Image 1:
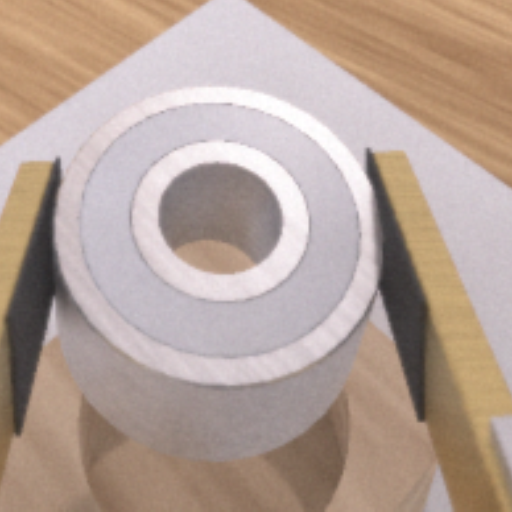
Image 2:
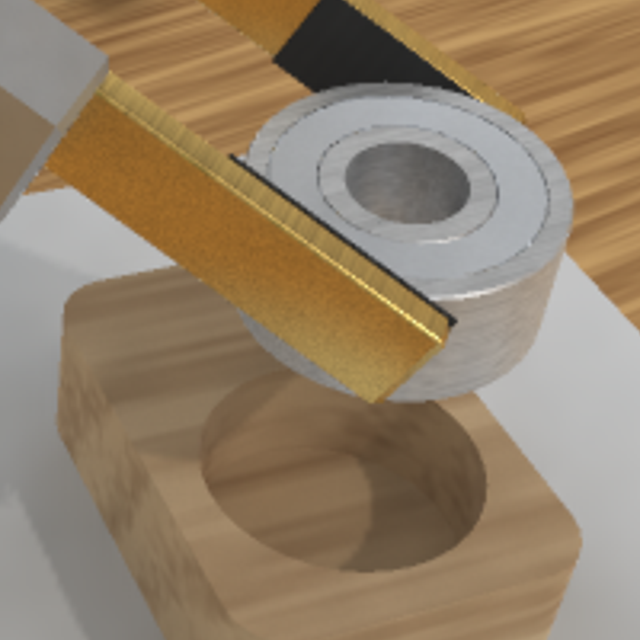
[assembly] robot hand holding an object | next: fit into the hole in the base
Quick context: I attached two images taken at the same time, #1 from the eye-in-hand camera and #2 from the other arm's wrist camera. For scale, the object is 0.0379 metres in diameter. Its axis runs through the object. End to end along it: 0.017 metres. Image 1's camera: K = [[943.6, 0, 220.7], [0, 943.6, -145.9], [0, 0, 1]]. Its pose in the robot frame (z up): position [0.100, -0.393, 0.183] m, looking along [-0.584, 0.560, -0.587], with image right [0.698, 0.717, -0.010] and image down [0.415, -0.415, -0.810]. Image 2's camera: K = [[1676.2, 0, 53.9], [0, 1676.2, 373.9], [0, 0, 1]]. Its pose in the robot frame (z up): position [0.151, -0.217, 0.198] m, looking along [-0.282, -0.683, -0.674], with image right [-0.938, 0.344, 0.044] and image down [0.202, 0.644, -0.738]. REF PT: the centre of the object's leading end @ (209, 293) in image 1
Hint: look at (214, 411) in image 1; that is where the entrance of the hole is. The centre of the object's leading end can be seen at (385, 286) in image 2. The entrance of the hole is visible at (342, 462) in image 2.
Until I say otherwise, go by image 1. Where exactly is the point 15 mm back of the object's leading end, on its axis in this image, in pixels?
(219, 223)
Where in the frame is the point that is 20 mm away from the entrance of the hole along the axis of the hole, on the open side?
(211, 340)
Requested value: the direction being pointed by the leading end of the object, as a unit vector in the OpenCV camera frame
[-0.08, 0.81, 0.58]
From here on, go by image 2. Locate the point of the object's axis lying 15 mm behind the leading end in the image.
(404, 193)
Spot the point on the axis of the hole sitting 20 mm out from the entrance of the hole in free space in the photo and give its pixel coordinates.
(367, 351)
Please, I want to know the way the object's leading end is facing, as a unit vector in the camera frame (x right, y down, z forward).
[-0.01, 0.68, 0.74]
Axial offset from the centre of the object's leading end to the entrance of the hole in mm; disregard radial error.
31 mm
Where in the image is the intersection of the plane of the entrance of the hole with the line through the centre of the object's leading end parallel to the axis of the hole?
(344, 463)
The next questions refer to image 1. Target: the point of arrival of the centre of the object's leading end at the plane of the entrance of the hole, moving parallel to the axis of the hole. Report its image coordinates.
(213, 408)
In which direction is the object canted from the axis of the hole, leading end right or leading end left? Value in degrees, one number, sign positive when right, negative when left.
-5.4
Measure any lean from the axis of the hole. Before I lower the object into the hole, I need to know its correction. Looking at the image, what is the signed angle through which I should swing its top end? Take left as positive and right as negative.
5.4°
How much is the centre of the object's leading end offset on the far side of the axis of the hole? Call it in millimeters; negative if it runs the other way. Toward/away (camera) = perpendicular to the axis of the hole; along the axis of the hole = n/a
0
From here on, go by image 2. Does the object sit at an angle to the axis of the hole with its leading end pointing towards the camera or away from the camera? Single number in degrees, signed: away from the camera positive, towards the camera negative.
5.3
